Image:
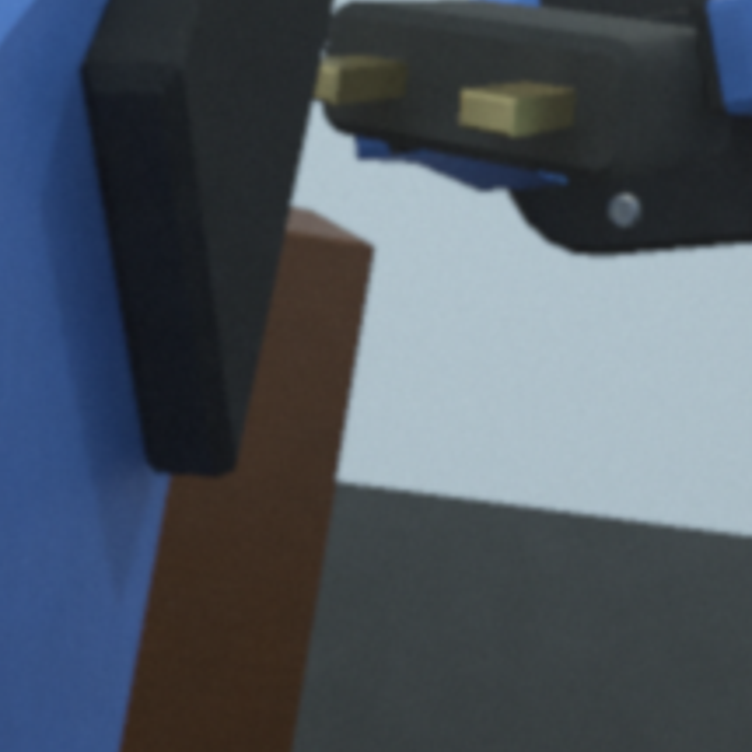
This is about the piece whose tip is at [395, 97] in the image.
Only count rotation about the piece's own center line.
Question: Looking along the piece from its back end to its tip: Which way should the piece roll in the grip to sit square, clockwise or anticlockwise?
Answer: Clockwise

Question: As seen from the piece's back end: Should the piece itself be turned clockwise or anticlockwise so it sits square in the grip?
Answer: Clockwise

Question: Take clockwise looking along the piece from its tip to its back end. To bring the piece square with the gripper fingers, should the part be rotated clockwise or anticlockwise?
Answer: Anticlockwise

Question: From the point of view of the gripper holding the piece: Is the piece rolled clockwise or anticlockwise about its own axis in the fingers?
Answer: Anticlockwise
